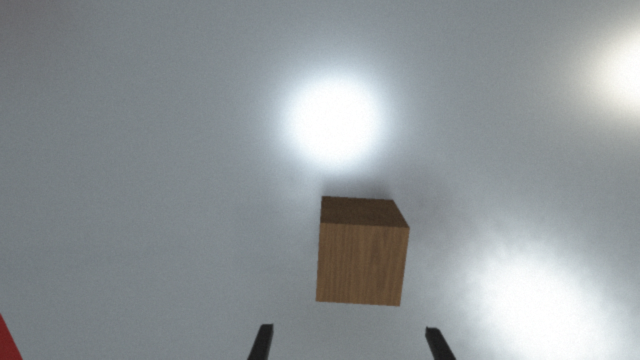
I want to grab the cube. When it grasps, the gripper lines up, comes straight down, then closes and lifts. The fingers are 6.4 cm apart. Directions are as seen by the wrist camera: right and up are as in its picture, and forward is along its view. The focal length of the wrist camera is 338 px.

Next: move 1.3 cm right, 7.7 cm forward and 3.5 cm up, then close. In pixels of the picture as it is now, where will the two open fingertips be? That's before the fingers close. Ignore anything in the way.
(309, 222) and (408, 224)

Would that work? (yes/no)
yes
